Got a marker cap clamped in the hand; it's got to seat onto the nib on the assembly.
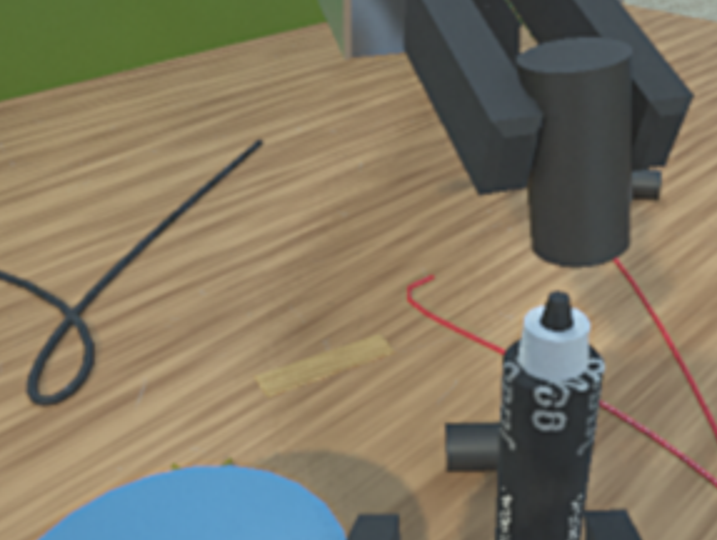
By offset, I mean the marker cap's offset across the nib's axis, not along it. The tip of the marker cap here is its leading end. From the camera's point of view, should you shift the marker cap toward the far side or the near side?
The far side

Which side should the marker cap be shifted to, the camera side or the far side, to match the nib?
The far side, 2.4 mm.

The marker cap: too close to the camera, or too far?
Too close

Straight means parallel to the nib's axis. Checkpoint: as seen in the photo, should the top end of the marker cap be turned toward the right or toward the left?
right

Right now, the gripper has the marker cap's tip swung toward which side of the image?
Right

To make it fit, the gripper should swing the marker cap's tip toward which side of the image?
Left

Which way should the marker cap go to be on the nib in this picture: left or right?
left

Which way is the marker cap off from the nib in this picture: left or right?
right

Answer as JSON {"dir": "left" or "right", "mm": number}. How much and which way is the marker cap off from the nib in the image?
{"dir": "right", "mm": 3.0}
